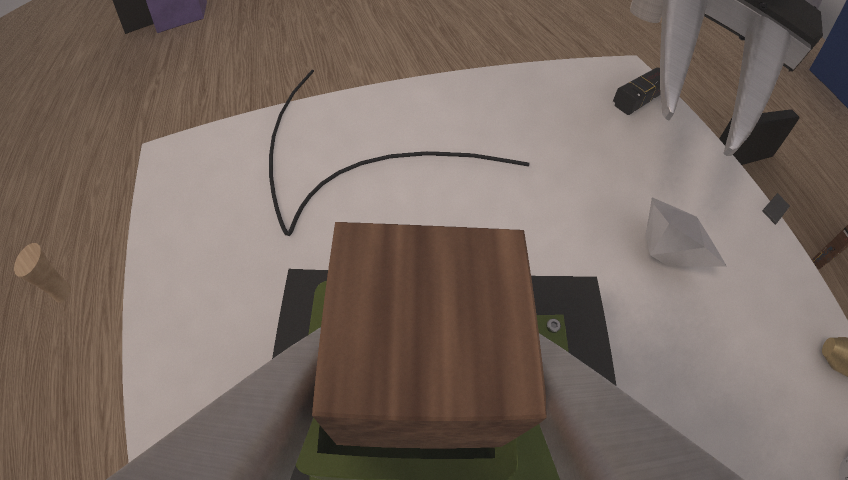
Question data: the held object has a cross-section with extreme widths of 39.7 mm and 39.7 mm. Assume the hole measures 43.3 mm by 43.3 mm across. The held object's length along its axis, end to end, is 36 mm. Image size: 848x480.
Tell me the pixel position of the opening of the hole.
(408,375)
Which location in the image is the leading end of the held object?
(419,372)
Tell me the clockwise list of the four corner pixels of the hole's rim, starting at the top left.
(333,297), (487,302), (495,458), (317,452)
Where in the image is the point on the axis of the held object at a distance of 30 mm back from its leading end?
(429,325)
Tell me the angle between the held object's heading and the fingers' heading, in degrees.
46°
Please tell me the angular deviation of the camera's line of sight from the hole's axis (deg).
17°
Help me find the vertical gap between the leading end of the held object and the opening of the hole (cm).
0.09 cm
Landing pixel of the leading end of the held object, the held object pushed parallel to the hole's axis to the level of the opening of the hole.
(419,373)
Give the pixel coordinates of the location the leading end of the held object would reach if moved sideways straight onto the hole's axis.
(408,374)
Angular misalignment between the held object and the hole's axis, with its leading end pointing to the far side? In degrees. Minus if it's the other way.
0
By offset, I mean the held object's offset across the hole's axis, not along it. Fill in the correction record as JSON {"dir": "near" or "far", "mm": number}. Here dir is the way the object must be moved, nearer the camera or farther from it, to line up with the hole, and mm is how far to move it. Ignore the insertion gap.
{"dir": "near", "mm": 0.6}
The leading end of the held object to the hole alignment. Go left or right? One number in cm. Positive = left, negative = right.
0.30
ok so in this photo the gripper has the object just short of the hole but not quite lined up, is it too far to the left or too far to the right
too far to the right
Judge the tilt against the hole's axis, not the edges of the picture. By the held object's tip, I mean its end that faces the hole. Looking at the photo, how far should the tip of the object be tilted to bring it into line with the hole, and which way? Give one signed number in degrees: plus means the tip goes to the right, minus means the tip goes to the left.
2°
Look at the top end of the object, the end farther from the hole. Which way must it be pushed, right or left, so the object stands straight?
Left
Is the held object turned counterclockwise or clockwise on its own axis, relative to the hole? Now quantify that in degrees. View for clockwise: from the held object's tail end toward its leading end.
counterclockwise, 1°
